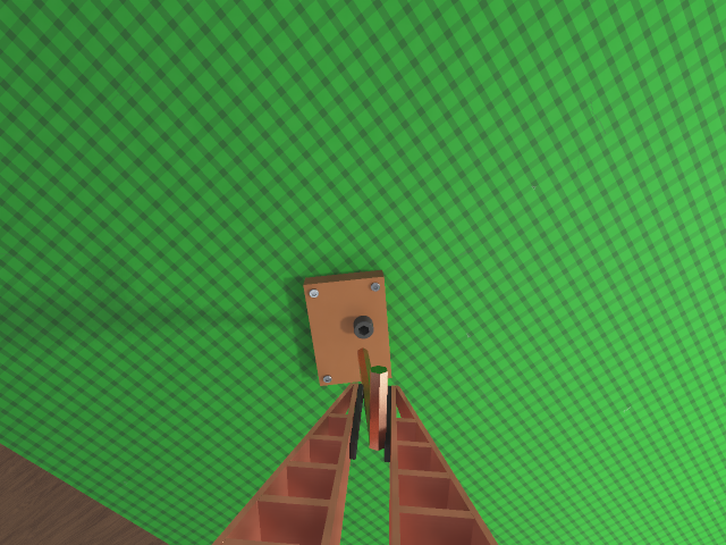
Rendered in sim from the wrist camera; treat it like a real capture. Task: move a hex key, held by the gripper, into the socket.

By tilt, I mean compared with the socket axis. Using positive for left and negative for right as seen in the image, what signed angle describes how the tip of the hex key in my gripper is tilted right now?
2°
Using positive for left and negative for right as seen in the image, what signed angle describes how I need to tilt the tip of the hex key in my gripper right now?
-2°
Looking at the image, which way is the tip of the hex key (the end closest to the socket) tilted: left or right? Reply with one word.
left
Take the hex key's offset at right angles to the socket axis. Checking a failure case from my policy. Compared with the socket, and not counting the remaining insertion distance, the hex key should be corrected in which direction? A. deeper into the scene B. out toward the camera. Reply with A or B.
B
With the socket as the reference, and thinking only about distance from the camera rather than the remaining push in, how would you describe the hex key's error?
Further from the camera than the target
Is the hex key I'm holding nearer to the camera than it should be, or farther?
It's farther than it should be.
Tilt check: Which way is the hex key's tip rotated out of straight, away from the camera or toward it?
The tip is rotated 11° away from the camera.
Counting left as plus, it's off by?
1.8 mm
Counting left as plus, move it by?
-1.8 mm
